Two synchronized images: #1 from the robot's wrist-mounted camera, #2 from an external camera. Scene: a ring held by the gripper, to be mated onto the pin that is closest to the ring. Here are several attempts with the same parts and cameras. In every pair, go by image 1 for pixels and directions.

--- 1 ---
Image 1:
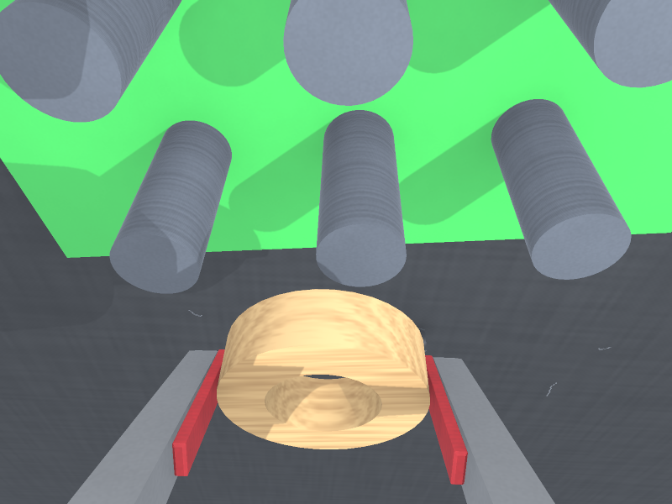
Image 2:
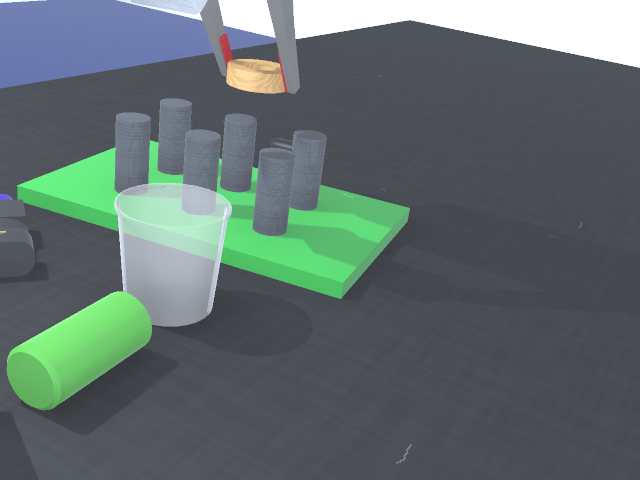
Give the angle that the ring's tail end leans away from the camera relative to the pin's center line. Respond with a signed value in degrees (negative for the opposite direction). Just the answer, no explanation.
0.0
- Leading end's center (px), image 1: (325, 351)
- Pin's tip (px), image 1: (361, 257)

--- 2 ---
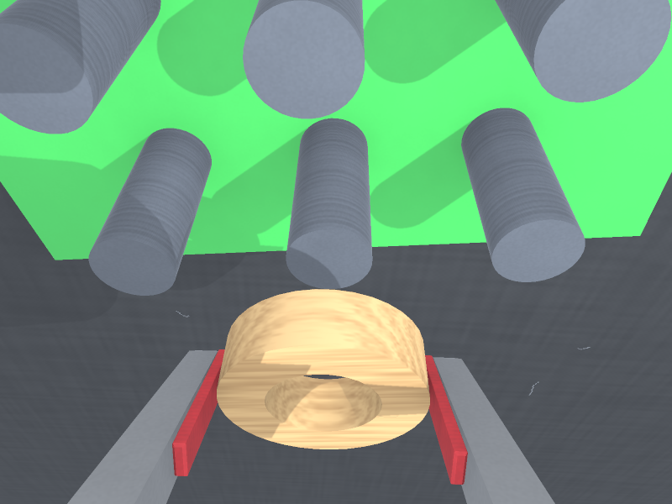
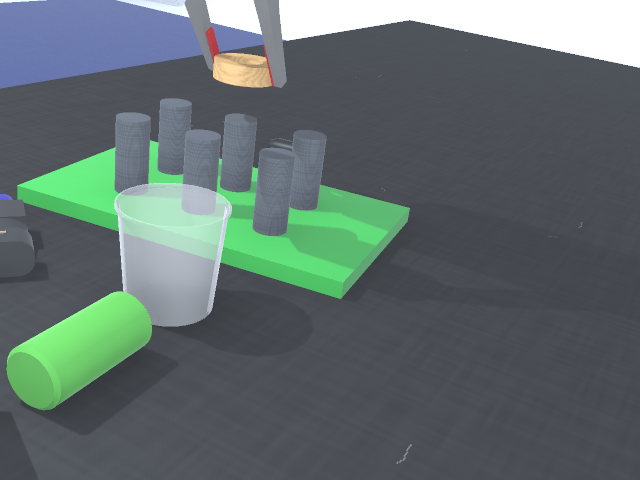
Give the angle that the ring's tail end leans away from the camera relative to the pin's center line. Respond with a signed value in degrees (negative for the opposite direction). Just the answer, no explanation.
0.0
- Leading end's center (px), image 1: (325, 351)
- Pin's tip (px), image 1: (329, 261)

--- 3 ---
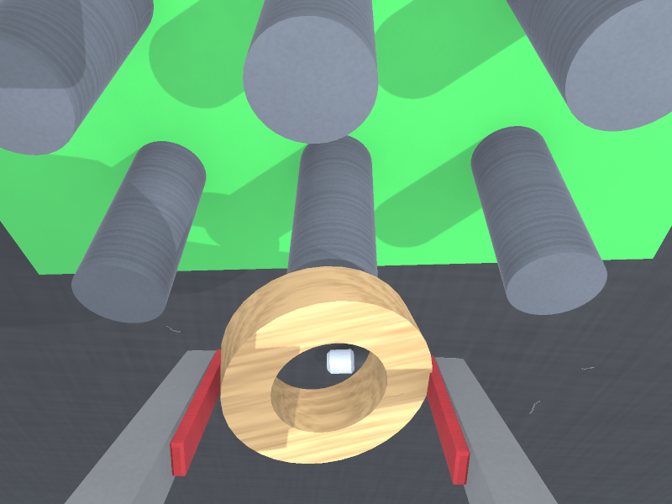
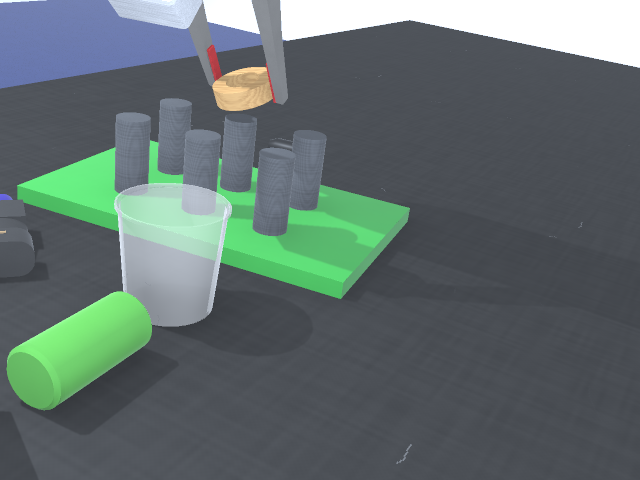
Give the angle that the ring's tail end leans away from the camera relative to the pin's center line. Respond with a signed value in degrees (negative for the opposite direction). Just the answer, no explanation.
-17.1
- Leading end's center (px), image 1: (319, 349)
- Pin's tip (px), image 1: (331, 291)

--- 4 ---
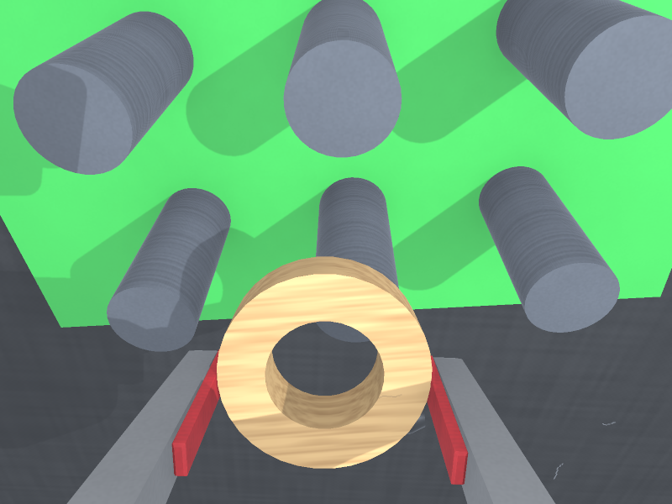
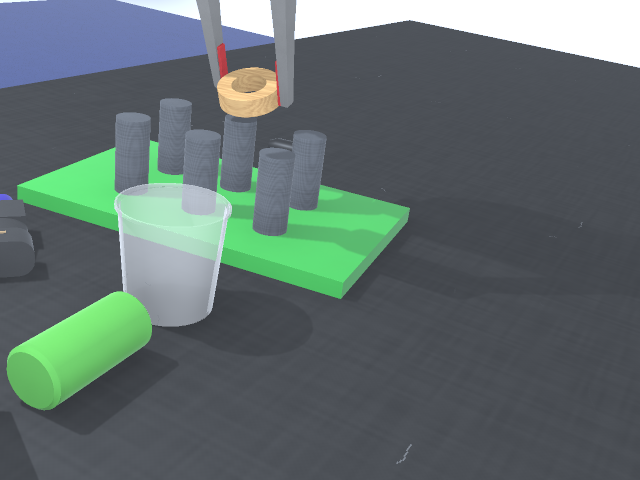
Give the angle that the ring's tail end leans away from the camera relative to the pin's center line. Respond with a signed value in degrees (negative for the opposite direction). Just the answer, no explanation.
-20.5
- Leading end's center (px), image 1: (324, 348)
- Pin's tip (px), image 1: (356, 310)
